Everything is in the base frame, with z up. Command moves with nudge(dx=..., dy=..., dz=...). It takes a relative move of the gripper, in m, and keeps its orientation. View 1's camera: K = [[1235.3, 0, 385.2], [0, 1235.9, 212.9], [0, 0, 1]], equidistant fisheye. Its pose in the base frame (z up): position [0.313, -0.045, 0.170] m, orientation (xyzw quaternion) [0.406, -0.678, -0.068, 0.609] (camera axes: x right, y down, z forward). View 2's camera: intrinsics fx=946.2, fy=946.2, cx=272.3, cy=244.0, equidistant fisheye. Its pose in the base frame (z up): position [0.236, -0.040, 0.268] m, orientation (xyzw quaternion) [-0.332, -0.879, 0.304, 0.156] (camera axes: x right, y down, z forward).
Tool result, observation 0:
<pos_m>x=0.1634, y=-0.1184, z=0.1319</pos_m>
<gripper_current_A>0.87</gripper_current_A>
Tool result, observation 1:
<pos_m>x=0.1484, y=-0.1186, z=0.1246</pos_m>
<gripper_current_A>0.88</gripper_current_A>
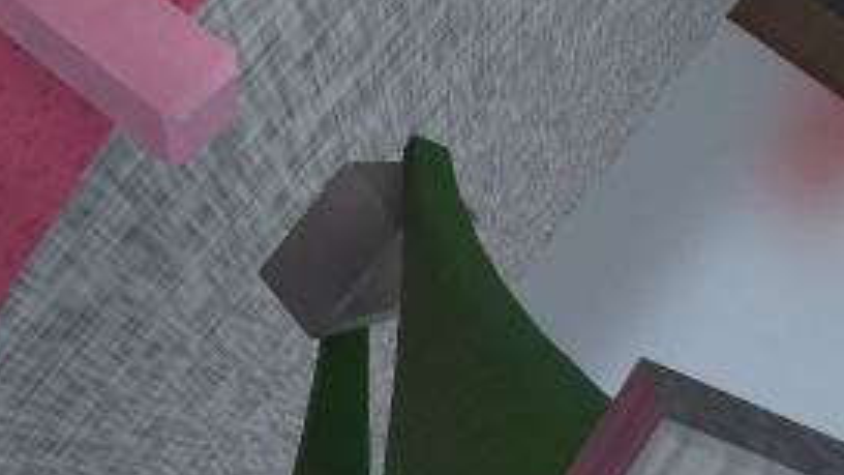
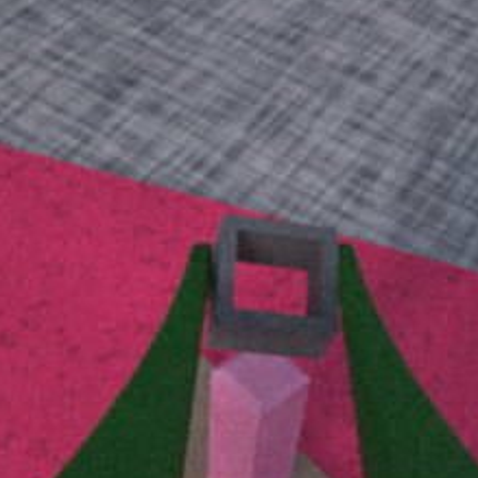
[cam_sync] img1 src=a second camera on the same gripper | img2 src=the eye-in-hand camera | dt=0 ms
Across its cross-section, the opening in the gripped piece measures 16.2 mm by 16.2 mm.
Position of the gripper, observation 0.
x=0.1634, y=-0.1184, z=0.1319
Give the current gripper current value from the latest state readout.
0.88 A
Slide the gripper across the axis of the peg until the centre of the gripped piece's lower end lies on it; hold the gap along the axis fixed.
nudge(dx=-0.0013, dy=0.0000, dz=0.0000)
